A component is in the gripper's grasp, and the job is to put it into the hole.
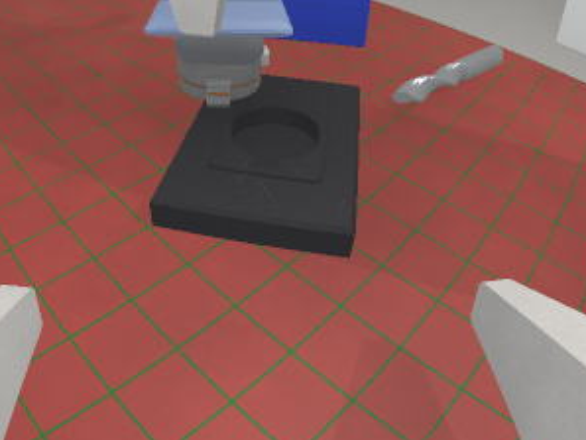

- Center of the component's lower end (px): [219, 83]
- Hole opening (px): [275, 131]
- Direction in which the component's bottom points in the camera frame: [-0.01, 0.87, 0.49]
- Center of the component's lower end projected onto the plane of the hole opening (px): [219, 91]
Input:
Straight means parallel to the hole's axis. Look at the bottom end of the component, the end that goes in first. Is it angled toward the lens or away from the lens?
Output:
toward
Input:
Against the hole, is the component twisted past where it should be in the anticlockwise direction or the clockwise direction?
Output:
anticlockwise
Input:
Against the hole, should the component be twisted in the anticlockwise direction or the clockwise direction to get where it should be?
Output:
clockwise
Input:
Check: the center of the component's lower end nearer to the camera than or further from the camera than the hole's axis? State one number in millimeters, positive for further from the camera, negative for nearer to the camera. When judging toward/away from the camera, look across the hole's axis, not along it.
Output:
24.9
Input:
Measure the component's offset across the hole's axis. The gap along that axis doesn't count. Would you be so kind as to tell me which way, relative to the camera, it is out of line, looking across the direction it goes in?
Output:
Away from the camera
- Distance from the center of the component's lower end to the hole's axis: 31.5 mm
